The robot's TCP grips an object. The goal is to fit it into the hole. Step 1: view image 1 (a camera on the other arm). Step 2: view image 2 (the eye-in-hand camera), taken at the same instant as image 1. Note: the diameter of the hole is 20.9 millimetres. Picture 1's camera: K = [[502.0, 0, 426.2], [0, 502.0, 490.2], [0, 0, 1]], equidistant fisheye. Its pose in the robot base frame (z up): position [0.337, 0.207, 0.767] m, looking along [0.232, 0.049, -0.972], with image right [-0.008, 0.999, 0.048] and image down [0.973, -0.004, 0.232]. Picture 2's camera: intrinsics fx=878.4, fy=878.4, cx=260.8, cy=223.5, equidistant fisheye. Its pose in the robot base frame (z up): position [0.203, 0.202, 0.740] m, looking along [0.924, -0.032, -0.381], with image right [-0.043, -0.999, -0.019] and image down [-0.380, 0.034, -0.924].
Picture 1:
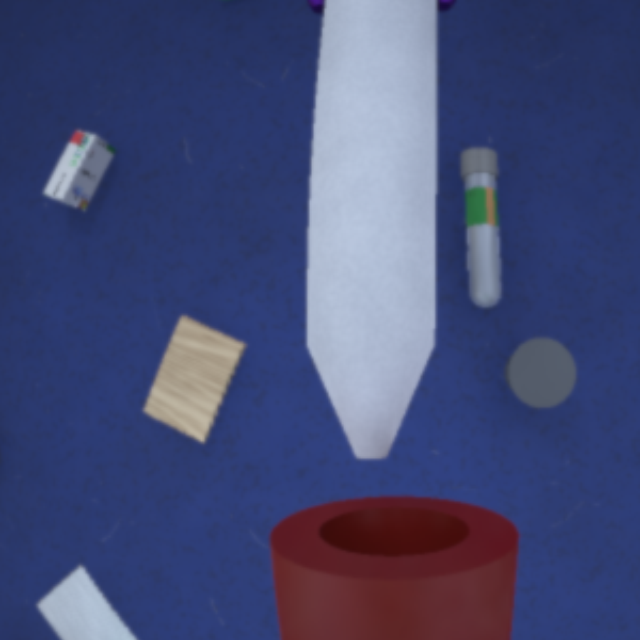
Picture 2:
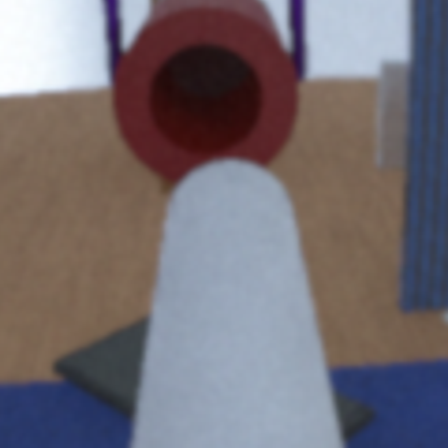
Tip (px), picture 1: x=371, y=456
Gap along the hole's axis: 0.0076 m
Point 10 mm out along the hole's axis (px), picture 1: x=393, y=456
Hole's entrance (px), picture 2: x=205, y=99
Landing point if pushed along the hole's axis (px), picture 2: x=228, y=171
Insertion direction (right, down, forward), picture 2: [-0.04, -0.36, 0.93]
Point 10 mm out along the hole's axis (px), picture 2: x=204, y=113
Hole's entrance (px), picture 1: x=394, y=528
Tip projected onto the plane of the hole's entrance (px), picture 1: x=372, y=501
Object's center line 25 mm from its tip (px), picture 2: x=230, y=237
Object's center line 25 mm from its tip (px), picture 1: x=371, y=299
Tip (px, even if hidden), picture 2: x=229, y=184

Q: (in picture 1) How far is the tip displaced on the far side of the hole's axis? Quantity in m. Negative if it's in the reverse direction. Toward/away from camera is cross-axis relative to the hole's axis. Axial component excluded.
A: 0.0139

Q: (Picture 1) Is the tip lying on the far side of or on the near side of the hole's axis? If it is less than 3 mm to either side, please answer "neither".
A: Far side
